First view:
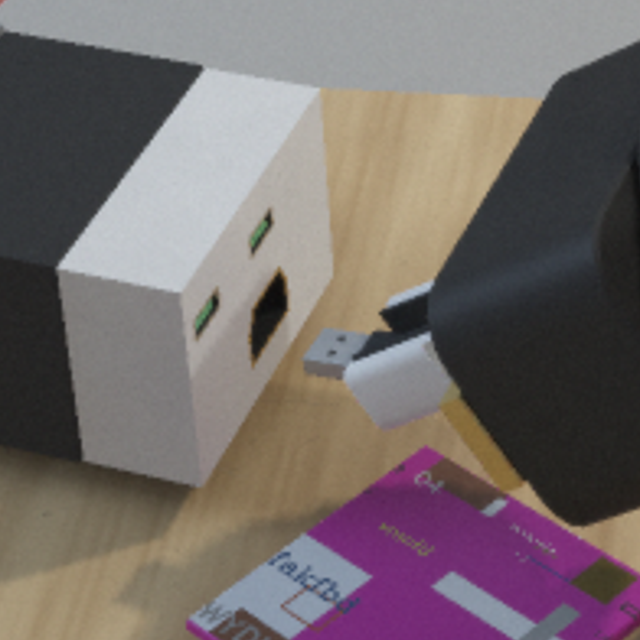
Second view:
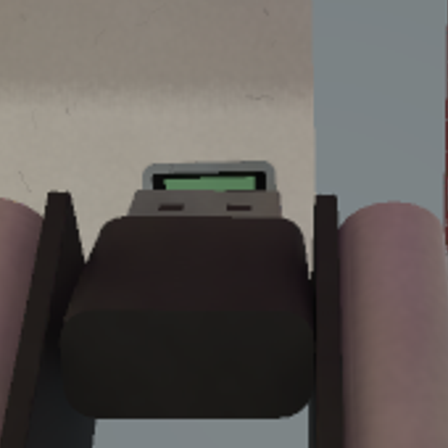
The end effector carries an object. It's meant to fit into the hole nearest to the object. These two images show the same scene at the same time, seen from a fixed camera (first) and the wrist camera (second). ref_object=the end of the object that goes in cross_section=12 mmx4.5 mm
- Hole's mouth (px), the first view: (206, 313)
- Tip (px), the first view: (314, 350)
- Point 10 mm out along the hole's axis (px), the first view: (248, 322)
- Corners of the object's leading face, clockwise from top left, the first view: (323, 326), (326, 343), (304, 374), (301, 358)
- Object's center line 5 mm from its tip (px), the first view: (335, 353)
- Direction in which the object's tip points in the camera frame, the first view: [-0.91, -0.10, 0.41]
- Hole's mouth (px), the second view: (209, 194)
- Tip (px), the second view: (208, 215)
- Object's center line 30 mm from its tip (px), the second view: (189, 357)
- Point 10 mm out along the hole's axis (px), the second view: (202, 211)
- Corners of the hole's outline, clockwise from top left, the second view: (151, 173), (265, 170), (267, 214), (154, 217)
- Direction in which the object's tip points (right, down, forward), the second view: [-0.03, -0.40, 0.91]
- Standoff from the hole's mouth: 26.2 mm
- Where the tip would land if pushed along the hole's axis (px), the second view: (225, 169)
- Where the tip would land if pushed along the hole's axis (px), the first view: (204, 328)
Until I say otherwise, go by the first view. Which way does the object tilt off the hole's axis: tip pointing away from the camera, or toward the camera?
Away
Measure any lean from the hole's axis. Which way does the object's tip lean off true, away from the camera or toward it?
Away
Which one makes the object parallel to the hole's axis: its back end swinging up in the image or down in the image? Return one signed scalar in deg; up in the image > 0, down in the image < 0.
-3
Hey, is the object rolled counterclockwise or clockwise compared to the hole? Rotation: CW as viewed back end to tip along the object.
Clockwise
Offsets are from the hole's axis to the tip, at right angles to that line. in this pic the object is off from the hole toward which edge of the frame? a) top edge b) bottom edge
b
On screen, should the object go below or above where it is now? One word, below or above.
above
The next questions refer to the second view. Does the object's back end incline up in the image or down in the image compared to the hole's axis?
Down
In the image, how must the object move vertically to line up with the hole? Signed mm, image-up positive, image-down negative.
-2.7 mm
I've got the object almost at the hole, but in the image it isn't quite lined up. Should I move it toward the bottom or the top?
bottom
